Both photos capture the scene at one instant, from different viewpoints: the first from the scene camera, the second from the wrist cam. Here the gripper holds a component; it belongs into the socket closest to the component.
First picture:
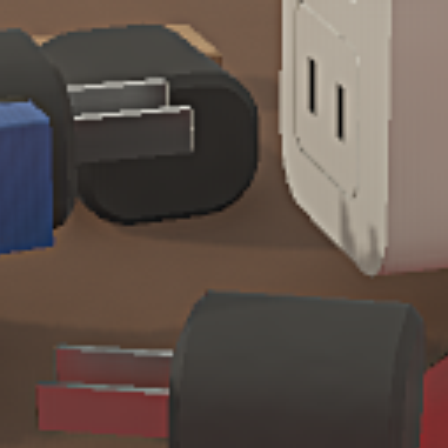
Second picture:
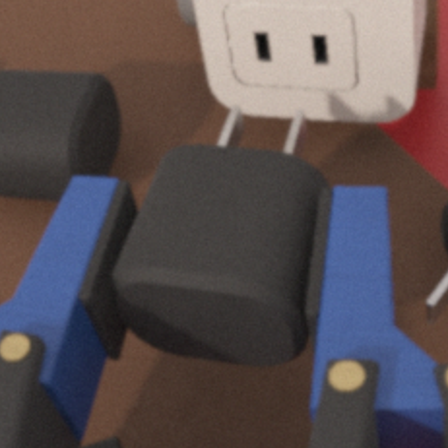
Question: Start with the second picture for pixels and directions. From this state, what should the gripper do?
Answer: It's lined up and straight, so slide it straight in.
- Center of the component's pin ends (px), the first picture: (179,115)
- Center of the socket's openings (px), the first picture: (325,99)
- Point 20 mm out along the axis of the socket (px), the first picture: (193,111)
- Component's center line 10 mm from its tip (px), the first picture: (111,121)
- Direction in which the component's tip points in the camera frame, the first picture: [0.93, -0.16, 0.32]
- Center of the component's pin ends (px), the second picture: (270,118)
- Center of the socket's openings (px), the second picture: (291,48)
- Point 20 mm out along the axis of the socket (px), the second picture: (271,109)
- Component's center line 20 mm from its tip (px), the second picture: (246,192)
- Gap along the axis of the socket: 2.22 cm
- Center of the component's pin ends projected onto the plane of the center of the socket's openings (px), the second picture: (293,49)
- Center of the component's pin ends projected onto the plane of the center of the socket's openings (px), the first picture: (326,102)
